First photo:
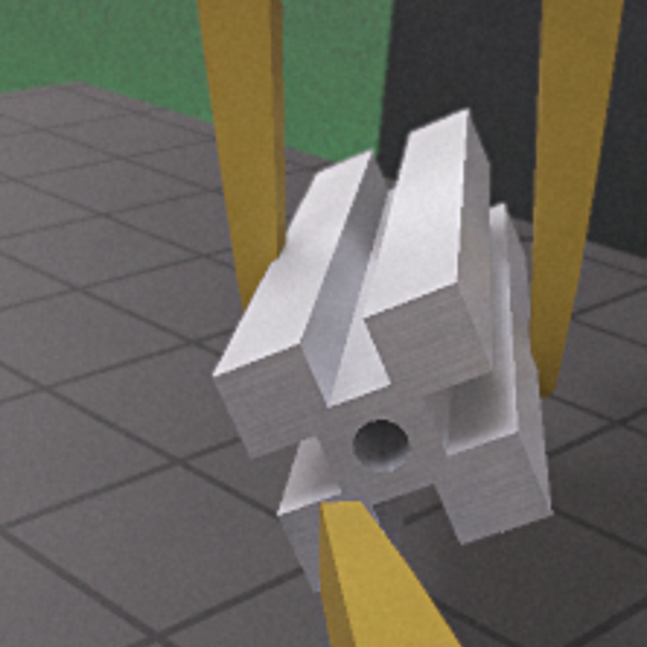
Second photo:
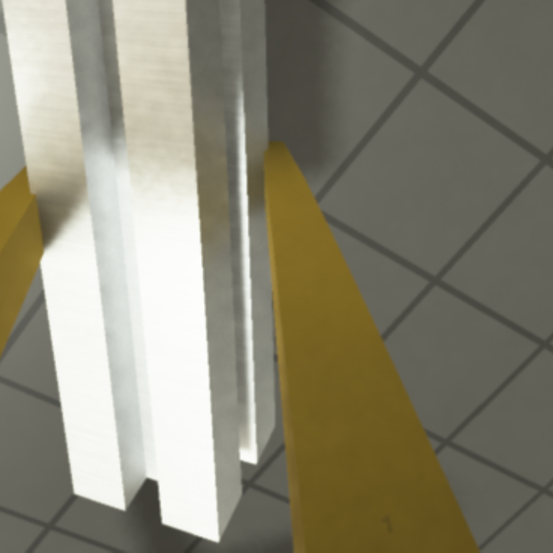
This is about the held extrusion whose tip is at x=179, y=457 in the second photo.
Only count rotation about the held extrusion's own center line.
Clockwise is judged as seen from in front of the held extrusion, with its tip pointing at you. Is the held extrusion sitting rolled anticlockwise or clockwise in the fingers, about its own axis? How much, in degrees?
Anticlockwise, 22°
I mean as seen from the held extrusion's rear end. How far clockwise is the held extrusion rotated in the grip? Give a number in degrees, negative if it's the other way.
22
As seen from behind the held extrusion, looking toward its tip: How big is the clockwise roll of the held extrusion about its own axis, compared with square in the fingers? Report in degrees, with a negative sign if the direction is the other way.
22
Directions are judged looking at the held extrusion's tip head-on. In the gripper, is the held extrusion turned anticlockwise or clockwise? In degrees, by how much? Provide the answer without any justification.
Anticlockwise, 22°
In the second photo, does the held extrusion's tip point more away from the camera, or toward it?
Away
